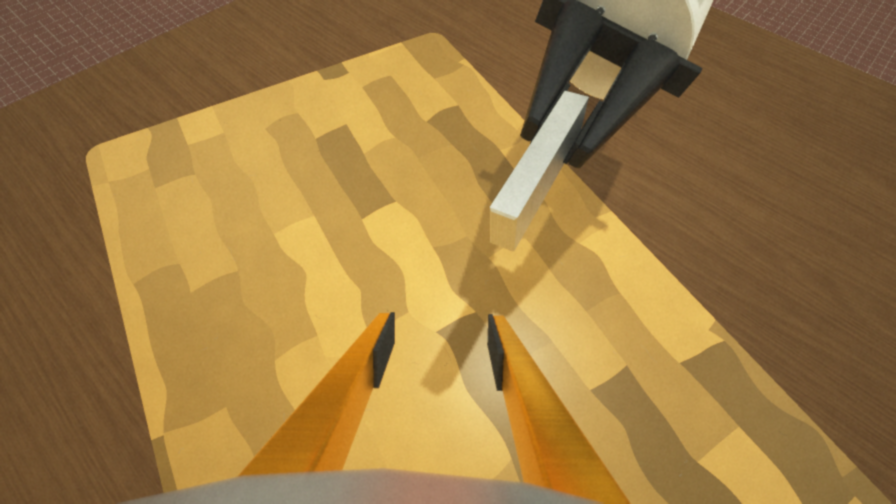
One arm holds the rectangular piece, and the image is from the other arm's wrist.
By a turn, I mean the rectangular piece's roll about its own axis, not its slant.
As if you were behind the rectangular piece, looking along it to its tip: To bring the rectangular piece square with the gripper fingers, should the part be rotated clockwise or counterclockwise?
counterclockwise
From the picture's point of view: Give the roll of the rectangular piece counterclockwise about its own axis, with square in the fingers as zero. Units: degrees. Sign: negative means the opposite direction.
16.1
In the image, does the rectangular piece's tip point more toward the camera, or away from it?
toward
